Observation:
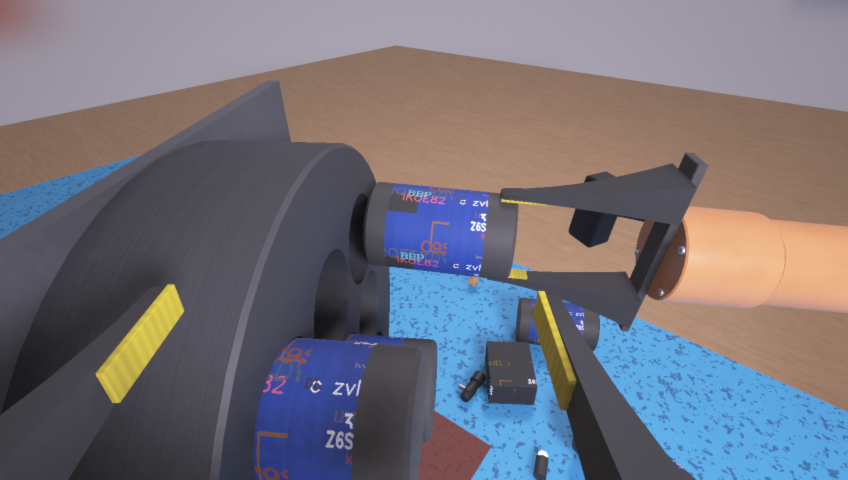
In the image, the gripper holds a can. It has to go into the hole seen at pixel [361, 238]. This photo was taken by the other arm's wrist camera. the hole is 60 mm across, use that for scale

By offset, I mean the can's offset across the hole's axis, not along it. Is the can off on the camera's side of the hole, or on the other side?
the other side

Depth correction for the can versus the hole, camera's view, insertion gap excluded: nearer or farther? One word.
nearer

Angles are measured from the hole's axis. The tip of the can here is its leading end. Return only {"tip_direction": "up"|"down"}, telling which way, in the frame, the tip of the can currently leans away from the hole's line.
{"tip_direction": "up"}

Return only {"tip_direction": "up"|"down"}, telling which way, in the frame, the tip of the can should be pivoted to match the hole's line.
{"tip_direction": "down"}

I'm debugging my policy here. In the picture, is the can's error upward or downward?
Upward

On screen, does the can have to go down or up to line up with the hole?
Down

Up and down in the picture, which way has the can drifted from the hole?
Up
